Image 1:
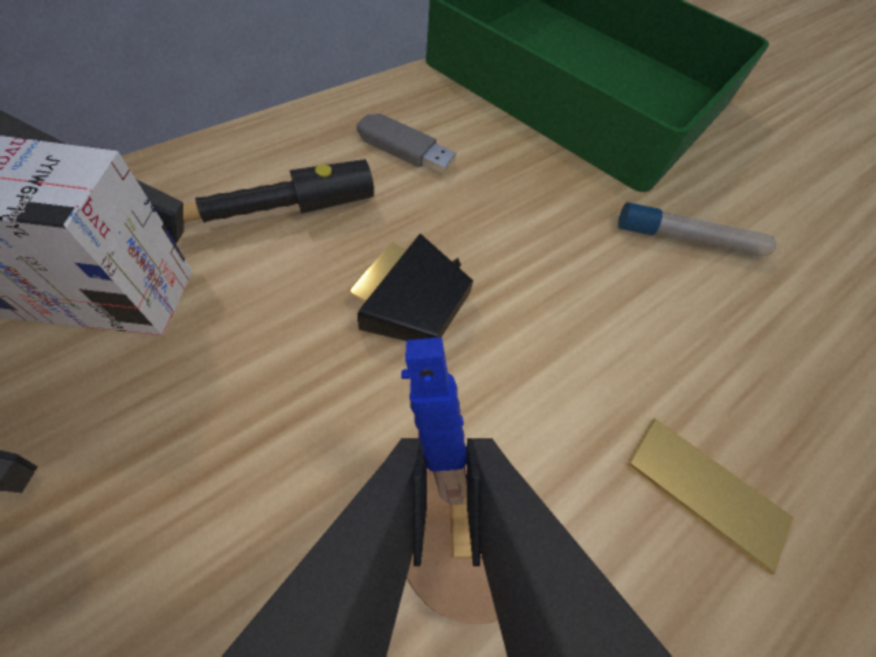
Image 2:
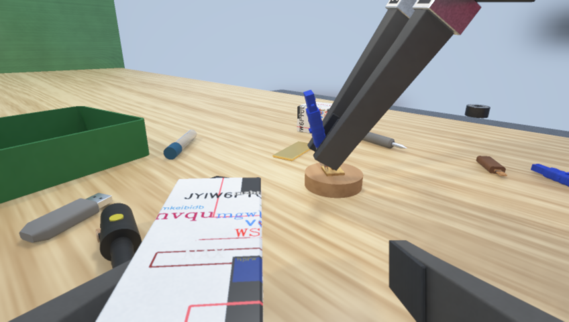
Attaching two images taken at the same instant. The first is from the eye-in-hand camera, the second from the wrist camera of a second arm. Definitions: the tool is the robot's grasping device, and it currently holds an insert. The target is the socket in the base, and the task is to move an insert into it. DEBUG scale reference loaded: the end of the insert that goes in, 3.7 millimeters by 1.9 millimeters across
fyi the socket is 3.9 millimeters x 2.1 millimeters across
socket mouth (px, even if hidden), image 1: x=479, y=529
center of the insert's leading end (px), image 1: x=455, y=501
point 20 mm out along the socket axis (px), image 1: x=493, y=519
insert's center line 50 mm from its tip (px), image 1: x=432, y=388
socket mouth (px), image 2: x=332, y=168
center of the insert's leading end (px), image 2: x=326, y=170
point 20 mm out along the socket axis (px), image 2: x=334, y=143
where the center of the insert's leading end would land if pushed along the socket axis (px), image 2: x=326, y=173
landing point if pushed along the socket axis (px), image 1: x=455, y=503

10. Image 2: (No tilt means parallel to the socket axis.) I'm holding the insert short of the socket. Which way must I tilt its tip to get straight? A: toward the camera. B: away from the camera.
A

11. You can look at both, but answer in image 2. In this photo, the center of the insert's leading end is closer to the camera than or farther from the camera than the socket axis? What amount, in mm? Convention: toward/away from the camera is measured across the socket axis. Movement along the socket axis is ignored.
closer, 8.7 mm

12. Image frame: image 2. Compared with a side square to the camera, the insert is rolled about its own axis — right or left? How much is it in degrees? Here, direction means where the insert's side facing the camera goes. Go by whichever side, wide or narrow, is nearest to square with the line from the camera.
Can't tell exactly from this view: somewhere between 10.0° left and 79.0° right. A closer look or another angle would help.

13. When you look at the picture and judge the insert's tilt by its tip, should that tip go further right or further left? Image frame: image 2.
The tip should go further left.

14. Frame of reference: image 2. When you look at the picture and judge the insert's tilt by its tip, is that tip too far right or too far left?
The tip is too far right.

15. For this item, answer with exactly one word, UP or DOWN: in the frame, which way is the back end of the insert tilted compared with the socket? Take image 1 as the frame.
UP

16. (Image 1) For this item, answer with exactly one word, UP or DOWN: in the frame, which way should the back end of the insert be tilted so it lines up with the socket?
DOWN
